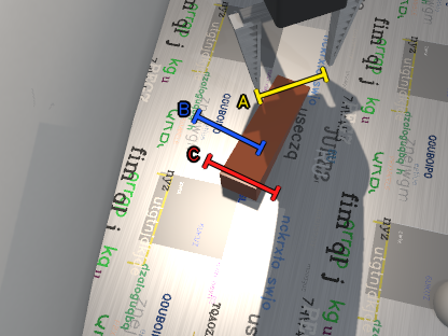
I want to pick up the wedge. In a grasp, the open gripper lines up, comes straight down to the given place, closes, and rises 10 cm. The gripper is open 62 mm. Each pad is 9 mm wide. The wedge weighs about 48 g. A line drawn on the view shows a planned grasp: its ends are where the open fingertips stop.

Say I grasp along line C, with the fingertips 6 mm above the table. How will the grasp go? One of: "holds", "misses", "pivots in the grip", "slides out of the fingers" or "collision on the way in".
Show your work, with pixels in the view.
Open fingertips: (207, 161) and (275, 193)
Way in: clear.
The fingers overlap it by 19 mm from their tips.
Width at the pads: 30 mm
Once gripped, the pads press on it head-on.
Weight: about 48 g
Center of mass: (260, 146), 30 mm horizontally from the middle of where it's gripped
The pads can hold that.
Answer: holds
